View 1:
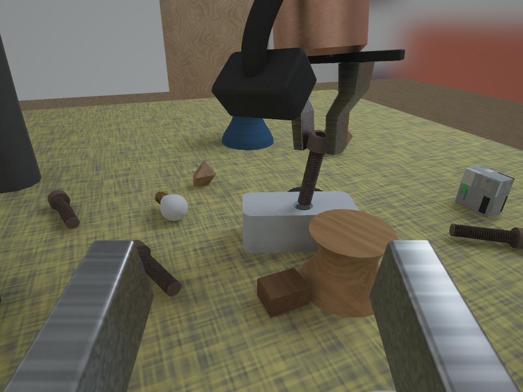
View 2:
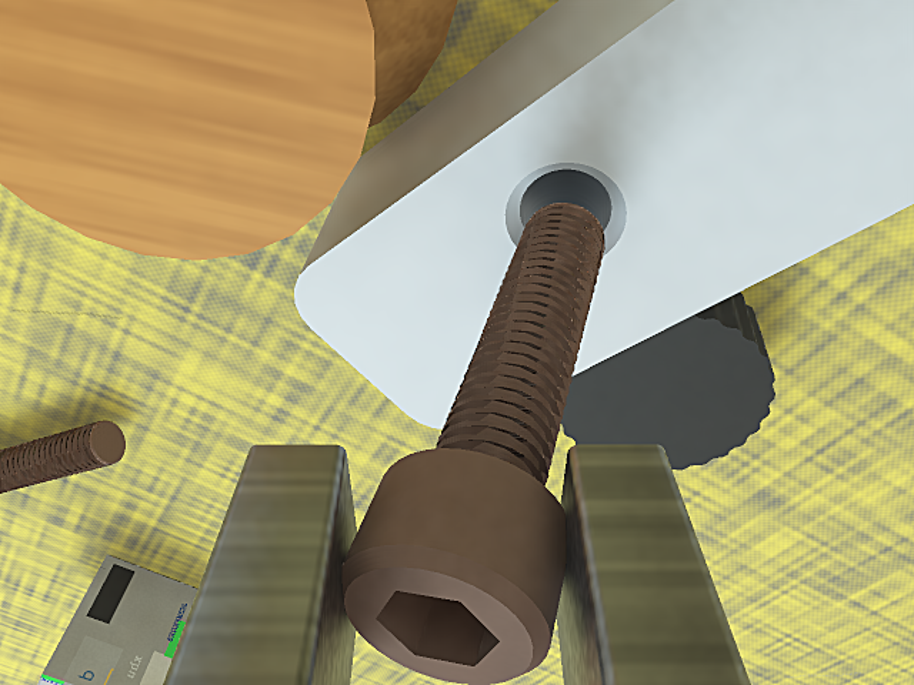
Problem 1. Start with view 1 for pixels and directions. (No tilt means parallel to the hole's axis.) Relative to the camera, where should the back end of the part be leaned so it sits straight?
Away from the camera

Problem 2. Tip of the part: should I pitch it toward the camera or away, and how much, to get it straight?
Toward, 5°

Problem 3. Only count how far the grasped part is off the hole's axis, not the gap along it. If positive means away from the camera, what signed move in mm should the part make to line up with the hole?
-2 mm

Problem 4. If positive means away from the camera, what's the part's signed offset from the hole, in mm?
+2 mm

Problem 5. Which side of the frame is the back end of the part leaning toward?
Right

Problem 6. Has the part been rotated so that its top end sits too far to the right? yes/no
yes

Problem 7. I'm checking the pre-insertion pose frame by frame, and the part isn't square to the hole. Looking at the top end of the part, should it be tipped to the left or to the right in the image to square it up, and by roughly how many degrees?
To the left, about 8°

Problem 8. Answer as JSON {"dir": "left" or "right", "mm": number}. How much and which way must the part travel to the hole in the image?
{"dir": "left", "mm": 1}
